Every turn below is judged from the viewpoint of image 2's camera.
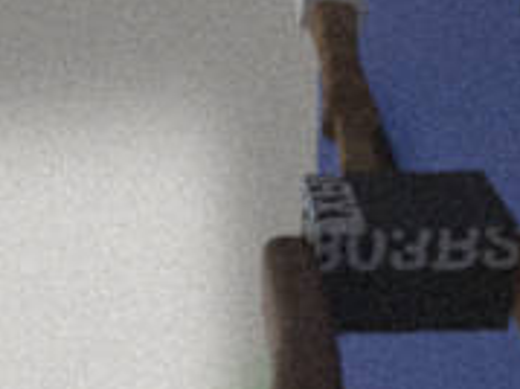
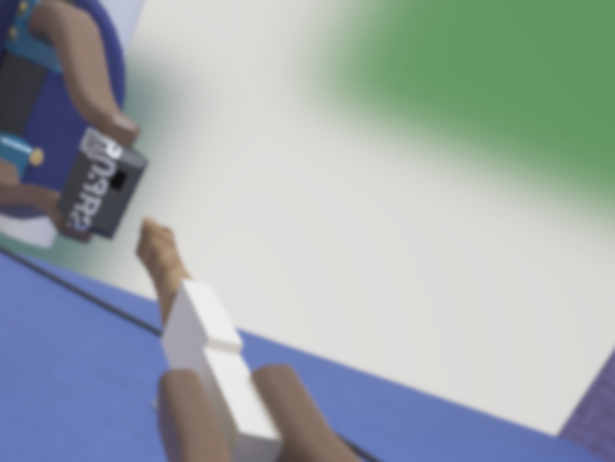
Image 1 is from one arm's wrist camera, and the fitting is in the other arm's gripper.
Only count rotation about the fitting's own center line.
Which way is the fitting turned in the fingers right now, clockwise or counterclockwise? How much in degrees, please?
17° clockwise
